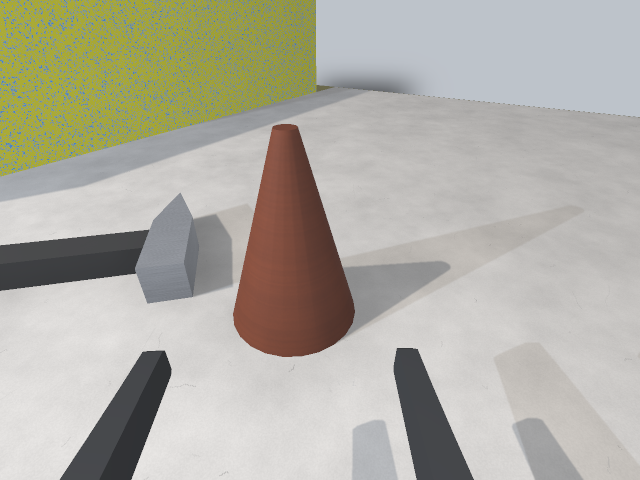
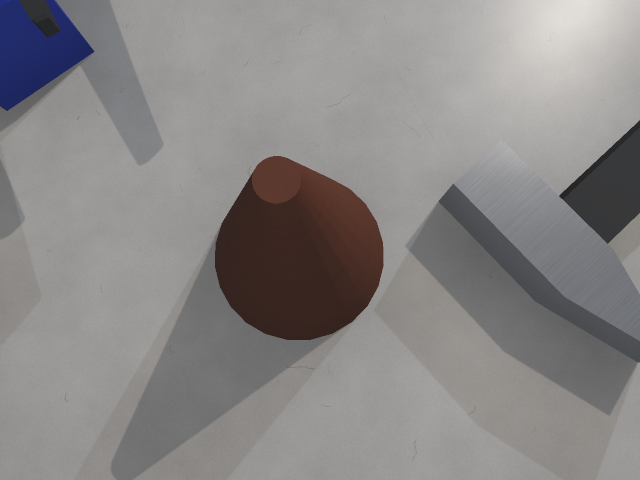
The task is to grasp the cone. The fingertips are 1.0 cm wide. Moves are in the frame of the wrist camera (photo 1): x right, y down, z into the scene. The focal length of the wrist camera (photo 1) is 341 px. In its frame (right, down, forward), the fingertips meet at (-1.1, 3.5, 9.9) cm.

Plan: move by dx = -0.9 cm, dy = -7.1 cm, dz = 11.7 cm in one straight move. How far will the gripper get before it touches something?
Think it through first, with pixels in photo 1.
Path of the gripper's tip: (282, 358) to (287, 182)
Height above the table: 7.7 cm to 7.4 cm
Nothing is in the way.
Answer: All the way

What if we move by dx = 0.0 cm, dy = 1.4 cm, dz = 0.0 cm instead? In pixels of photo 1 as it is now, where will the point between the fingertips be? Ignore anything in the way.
(283, 405)

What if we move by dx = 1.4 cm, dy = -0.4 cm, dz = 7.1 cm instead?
(325, 301)

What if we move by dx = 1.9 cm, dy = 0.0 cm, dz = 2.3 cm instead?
(341, 336)

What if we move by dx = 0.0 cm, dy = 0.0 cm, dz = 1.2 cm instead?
(286, 346)

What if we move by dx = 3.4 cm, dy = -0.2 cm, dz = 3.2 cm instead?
(379, 324)

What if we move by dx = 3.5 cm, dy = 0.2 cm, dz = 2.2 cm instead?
(387, 343)
